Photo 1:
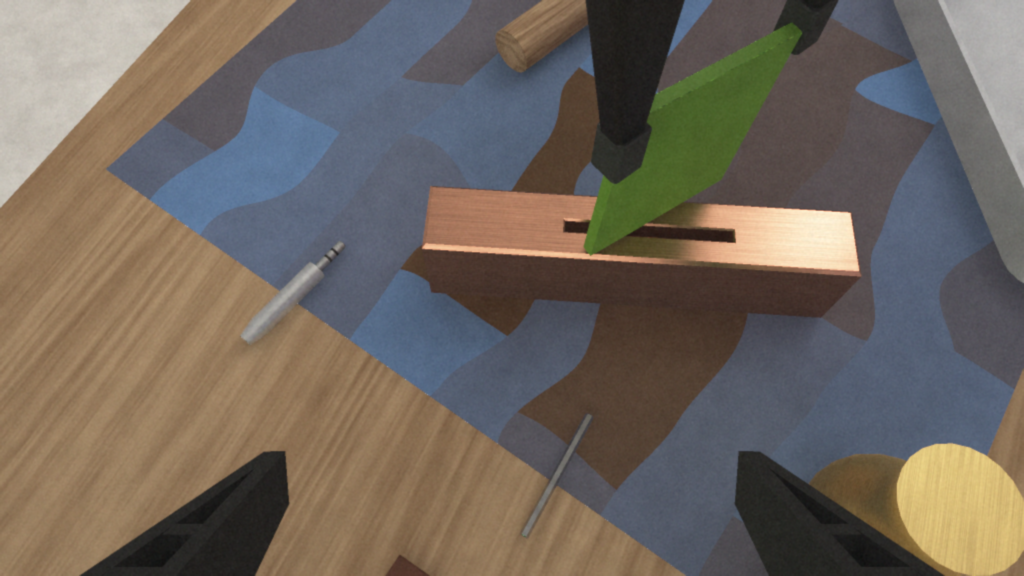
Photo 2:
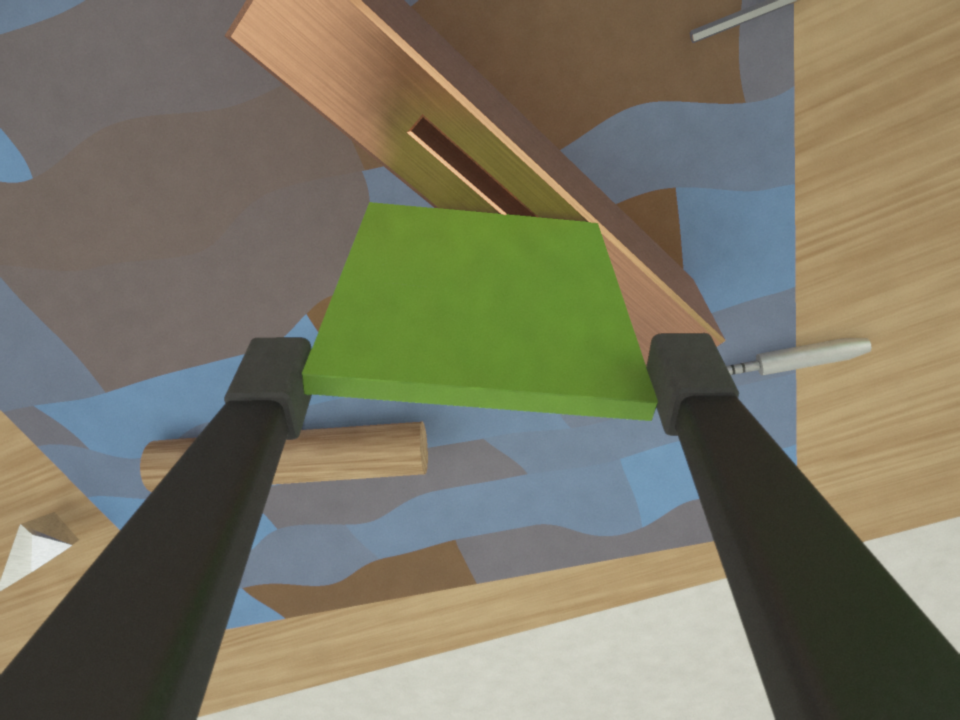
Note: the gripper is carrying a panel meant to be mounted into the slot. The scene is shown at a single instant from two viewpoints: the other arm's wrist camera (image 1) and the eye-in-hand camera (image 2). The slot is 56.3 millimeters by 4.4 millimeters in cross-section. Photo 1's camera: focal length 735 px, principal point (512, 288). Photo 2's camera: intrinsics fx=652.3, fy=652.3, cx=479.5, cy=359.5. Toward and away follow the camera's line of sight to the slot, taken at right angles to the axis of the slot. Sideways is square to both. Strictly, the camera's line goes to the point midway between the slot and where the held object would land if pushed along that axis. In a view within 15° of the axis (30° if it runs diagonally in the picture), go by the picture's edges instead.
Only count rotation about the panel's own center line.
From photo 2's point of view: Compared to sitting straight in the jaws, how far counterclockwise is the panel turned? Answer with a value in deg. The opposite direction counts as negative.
-6
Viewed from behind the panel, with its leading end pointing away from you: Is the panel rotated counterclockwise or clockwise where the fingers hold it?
clockwise
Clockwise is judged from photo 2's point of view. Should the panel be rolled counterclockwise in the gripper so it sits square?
yes
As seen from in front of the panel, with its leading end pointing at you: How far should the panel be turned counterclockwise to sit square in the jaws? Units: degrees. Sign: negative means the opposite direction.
-6
